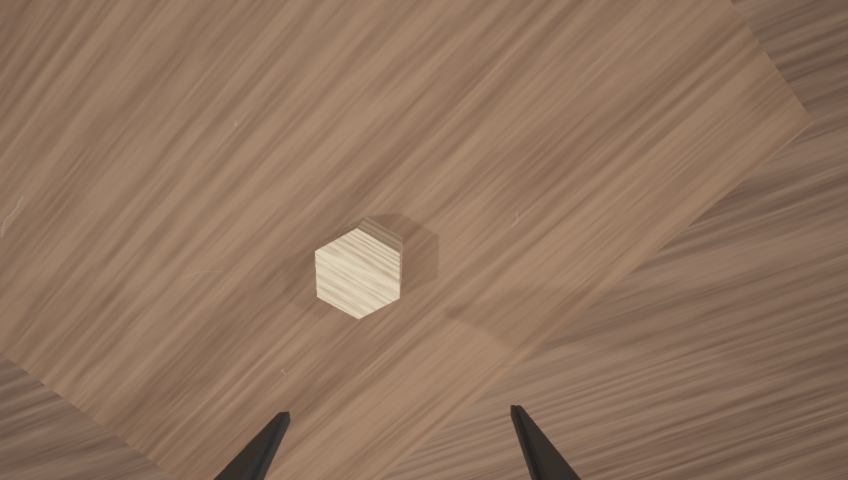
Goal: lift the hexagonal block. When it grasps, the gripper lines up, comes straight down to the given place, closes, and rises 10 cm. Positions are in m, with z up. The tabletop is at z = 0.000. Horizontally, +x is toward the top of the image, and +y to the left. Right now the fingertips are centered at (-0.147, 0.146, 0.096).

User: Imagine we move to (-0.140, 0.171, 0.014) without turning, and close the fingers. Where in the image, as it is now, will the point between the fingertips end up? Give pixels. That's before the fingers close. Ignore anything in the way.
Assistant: (363, 304)

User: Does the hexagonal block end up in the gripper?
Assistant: No

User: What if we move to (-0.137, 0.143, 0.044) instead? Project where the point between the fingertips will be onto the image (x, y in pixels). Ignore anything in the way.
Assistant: (412, 323)

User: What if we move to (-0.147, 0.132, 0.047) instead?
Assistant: (433, 344)

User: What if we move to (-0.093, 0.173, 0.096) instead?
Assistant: (317, 272)

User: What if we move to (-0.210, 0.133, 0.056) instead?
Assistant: (432, 464)
